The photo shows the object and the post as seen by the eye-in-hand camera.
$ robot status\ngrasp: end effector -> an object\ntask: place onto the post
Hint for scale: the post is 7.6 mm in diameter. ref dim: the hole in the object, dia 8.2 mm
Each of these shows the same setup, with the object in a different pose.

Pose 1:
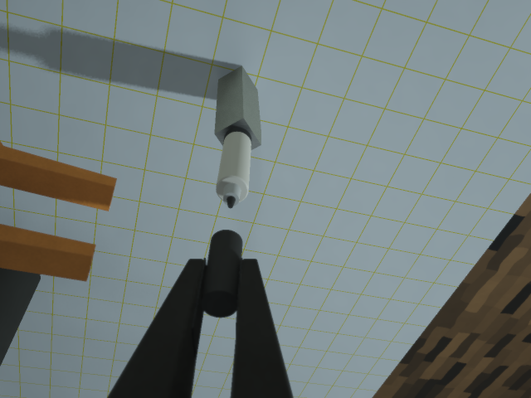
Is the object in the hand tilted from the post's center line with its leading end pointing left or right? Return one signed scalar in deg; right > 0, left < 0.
0.0
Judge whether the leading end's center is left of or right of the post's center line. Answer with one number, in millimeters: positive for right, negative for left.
0.2

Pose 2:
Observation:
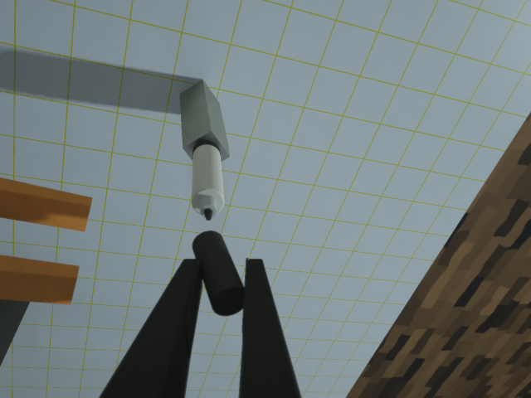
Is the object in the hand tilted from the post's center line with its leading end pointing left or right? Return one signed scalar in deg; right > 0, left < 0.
-11.8
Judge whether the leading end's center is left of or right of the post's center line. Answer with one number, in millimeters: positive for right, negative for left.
-0.6

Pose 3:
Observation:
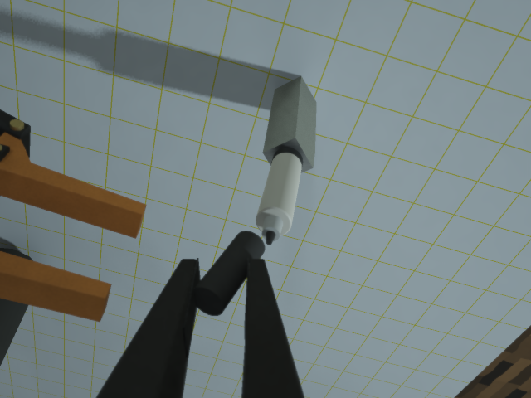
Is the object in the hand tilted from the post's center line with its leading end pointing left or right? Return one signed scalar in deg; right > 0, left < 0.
15.1
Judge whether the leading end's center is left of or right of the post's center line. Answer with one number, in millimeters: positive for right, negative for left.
-6.4

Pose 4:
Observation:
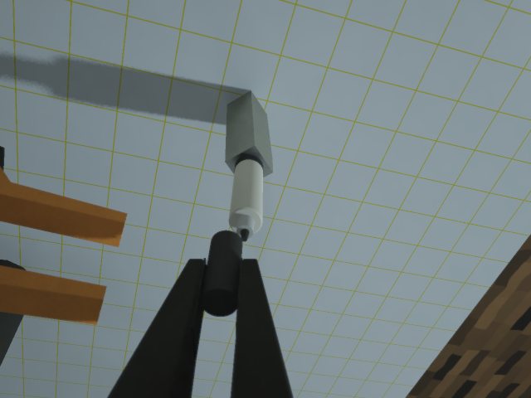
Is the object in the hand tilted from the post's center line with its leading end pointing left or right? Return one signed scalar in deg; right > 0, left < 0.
0.0
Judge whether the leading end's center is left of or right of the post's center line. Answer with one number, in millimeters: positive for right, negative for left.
-6.6

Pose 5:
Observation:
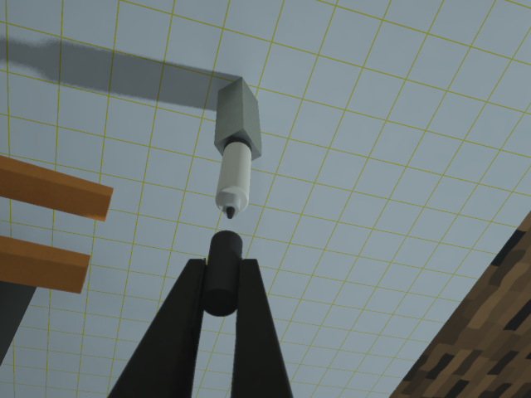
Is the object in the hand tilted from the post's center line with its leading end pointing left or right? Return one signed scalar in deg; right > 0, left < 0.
0.0
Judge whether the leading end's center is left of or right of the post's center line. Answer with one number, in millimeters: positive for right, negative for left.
0.0
